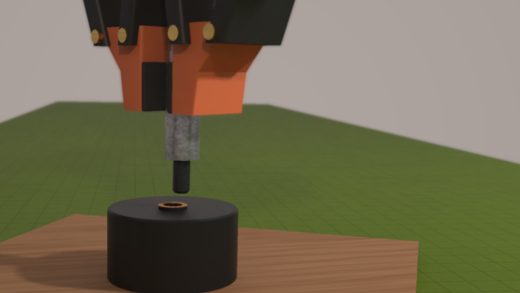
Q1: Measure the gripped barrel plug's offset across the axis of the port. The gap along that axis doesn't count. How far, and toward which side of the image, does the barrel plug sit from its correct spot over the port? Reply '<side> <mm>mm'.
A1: right 2.6mm
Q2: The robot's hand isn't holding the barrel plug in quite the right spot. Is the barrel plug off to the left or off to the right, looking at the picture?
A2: It's off to the right.
